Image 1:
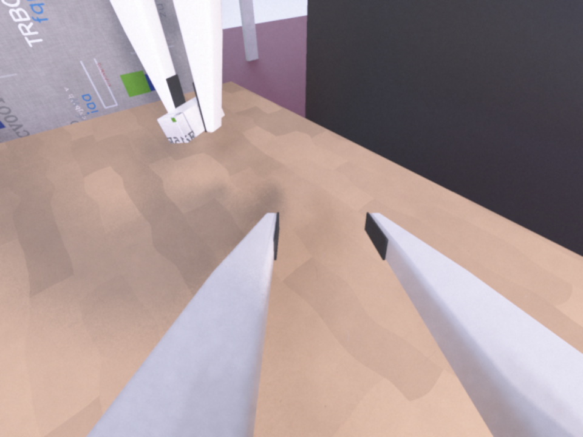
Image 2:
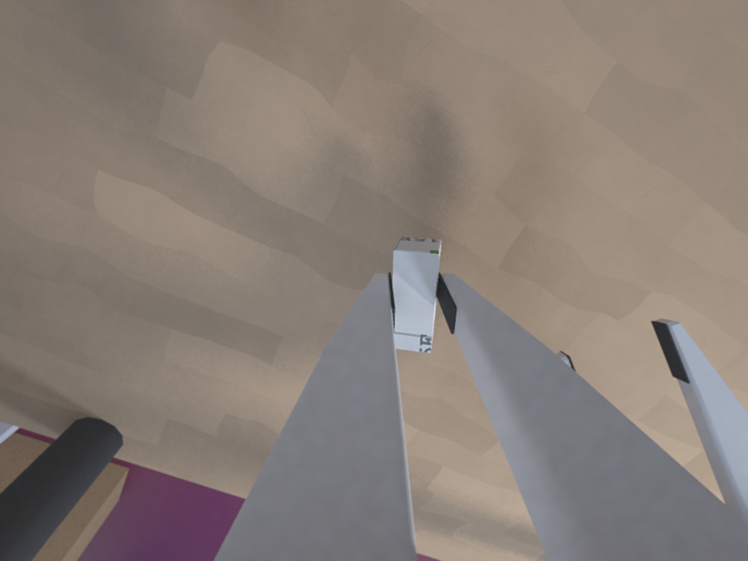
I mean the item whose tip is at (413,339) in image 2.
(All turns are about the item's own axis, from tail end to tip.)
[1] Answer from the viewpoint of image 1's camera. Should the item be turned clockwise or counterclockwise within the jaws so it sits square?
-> Clockwise
